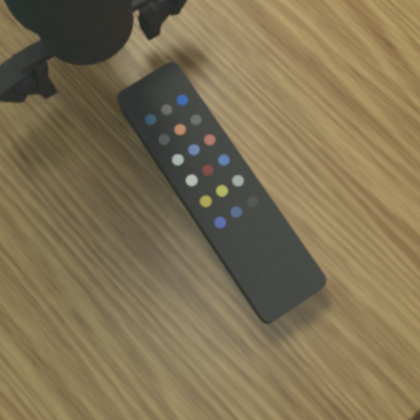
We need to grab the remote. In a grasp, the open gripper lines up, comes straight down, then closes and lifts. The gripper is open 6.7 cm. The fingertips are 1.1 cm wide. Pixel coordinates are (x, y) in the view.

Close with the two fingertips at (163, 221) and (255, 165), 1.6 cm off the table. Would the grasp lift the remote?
Yes.
